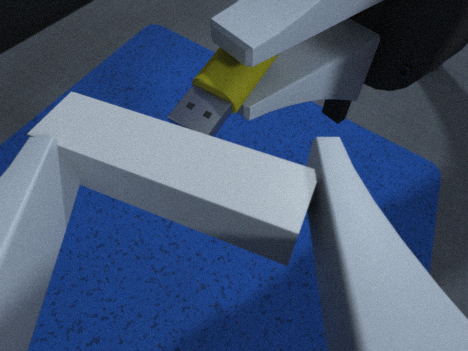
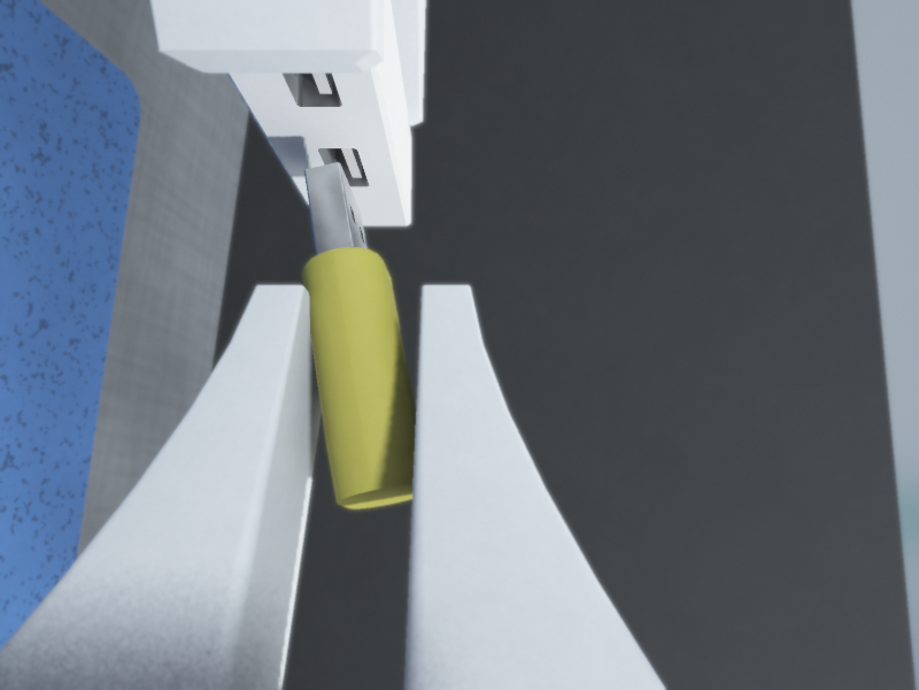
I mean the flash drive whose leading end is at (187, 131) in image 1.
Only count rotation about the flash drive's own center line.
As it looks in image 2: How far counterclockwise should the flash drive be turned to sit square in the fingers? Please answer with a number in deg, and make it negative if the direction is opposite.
-4
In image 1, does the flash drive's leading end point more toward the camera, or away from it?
Toward
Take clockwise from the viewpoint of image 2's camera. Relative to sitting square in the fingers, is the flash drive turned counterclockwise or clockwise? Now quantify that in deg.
Counterclockwise, 4°
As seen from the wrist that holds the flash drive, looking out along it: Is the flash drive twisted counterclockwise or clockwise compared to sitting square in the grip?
Counterclockwise
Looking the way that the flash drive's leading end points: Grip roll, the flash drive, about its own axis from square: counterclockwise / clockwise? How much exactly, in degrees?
Counterclockwise, 4°
